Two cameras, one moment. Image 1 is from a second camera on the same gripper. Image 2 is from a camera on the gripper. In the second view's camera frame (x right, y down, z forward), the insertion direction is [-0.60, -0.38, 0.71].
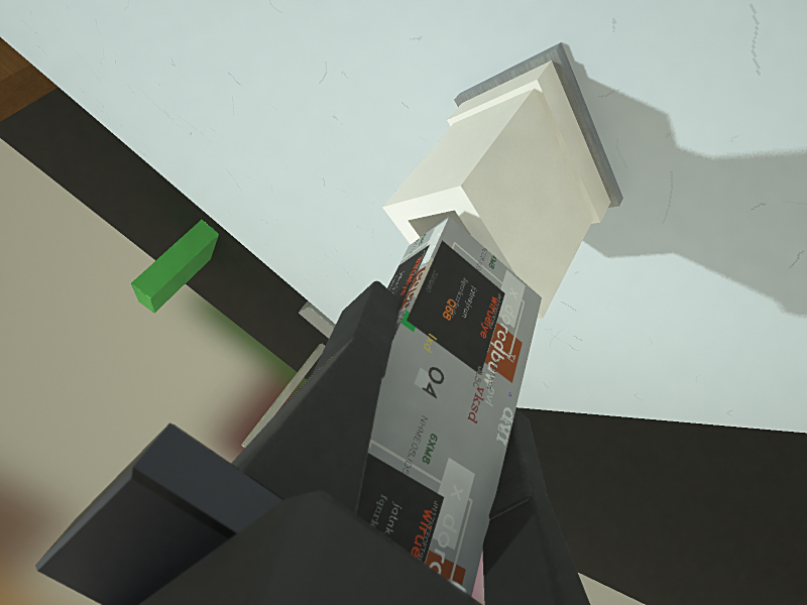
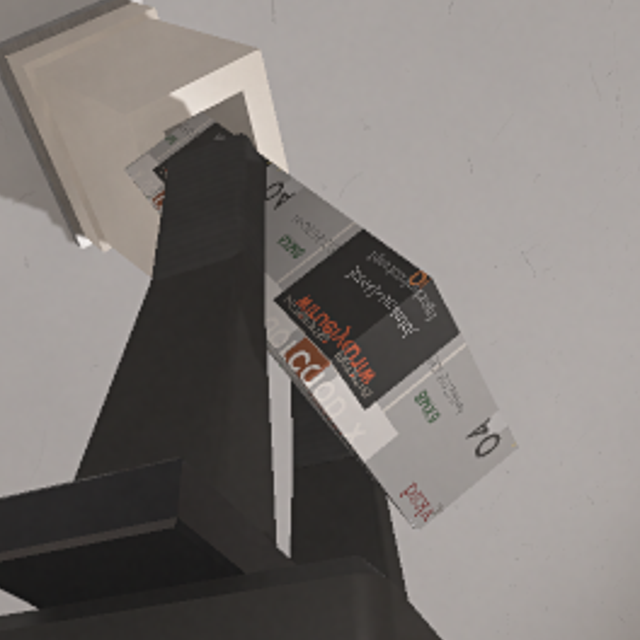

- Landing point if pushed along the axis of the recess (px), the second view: (201, 201)
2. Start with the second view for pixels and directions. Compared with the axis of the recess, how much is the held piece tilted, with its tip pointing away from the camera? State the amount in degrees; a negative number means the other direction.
10
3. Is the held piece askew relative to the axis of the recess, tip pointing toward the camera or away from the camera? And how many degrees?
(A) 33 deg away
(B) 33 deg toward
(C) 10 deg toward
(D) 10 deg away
D
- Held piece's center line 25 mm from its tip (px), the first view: (450, 337)
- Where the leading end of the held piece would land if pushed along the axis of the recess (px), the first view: (480, 262)
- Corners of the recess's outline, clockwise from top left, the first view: (407, 220), (454, 210), (515, 304), (468, 303)
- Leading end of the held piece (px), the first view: (474, 271)
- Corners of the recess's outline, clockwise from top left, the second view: (163, 130), (242, 90), (279, 236), (212, 278)
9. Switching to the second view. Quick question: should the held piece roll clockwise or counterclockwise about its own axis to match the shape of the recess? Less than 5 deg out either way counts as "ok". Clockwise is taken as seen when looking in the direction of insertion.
Clockwise
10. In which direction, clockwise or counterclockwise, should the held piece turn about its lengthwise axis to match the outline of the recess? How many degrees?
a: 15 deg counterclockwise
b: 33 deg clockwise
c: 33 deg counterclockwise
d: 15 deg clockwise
d
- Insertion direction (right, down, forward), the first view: [0.52, -0.74, 0.42]
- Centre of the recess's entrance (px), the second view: (227, 188)
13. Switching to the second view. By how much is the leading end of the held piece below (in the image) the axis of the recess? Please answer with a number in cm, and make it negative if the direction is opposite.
0.5
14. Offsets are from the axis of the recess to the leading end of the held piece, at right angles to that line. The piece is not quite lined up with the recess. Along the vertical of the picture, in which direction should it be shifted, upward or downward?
Upward
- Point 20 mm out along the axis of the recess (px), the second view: (280, 216)
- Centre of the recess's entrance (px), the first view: (462, 262)
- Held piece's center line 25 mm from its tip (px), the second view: (256, 252)
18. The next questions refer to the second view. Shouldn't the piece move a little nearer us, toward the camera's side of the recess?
No
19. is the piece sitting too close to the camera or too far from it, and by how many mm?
too close to the camera, 5 mm
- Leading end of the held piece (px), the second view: (210, 207)
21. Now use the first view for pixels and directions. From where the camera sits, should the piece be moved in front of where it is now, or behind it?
behind
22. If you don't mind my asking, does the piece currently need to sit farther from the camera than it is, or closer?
farther
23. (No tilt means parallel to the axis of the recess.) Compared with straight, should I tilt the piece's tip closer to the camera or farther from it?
Closer to the camera.
